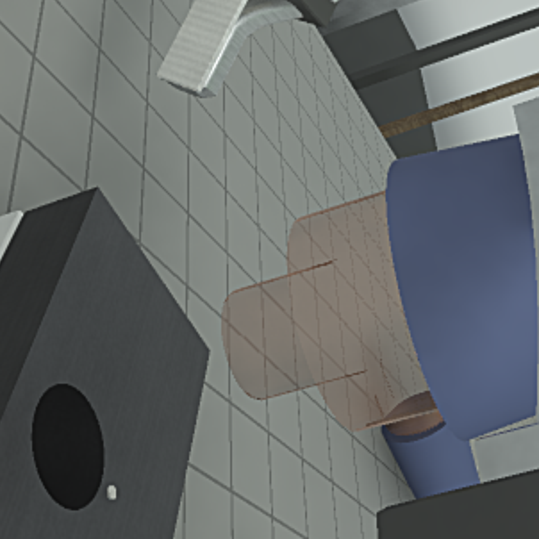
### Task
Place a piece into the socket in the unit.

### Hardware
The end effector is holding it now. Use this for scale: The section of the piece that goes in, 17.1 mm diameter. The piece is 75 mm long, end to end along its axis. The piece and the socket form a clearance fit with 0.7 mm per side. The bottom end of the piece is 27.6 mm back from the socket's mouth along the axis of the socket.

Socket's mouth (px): [69, 445]
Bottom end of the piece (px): [245, 345]
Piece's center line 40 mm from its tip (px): [494, 273]
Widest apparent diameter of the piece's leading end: 107 px
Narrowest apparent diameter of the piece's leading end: 42 px
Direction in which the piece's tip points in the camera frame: [-0.92, 0.31, 0.22]
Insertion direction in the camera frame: [-0.92, 0.32, 0.22]
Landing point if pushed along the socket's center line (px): [91, 390]
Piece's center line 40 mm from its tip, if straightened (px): [494, 272]
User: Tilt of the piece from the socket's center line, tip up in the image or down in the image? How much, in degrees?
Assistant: 0°
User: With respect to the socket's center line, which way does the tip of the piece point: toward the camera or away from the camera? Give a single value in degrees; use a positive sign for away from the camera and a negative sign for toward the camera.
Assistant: 0
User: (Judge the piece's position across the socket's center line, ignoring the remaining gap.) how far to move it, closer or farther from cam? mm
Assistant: closer, 9 mm
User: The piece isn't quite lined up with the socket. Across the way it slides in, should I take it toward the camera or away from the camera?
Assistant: toward
